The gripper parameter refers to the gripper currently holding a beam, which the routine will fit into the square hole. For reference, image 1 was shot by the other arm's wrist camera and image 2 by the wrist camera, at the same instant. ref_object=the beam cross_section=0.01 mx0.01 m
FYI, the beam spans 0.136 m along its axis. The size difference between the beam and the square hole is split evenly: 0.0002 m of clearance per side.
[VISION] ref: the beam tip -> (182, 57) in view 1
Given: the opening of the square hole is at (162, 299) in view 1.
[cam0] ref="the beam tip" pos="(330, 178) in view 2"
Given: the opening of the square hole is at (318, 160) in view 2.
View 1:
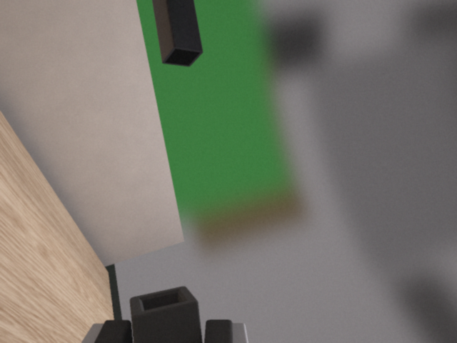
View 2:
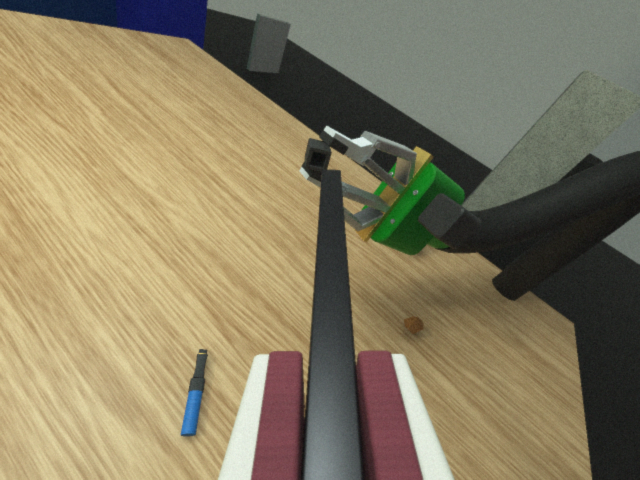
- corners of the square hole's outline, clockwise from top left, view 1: (141, 298), (177, 290), (184, 300), (144, 309)
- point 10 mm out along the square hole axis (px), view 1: (158, 263)
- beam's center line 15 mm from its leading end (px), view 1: (174, 13)
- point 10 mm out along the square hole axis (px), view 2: (319, 164)
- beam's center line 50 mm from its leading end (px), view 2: (331, 229)
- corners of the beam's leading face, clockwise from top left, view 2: (321, 169), (340, 169), (339, 187), (321, 187)
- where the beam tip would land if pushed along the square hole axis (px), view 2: (321, 141)
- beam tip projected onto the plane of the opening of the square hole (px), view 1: (207, 287)
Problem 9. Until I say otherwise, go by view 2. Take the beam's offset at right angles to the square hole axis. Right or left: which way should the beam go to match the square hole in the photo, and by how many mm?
Left, 5.2 mm
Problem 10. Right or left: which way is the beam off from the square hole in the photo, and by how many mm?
Right, 5.2 mm
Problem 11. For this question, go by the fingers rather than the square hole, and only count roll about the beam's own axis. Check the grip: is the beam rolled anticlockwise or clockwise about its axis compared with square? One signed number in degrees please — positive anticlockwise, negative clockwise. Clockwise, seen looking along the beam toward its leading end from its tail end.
0
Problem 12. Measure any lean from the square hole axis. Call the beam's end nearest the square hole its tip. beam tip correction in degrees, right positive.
-5
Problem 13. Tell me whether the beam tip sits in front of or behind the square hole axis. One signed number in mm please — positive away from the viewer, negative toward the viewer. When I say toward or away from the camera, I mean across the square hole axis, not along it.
-12.6
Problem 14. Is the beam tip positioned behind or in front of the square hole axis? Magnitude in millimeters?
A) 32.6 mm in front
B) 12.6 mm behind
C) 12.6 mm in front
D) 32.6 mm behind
C
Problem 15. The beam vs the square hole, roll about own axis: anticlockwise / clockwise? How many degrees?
anticlockwise, 14°
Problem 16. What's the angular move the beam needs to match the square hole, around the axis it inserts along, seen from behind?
14 degrees clockwise
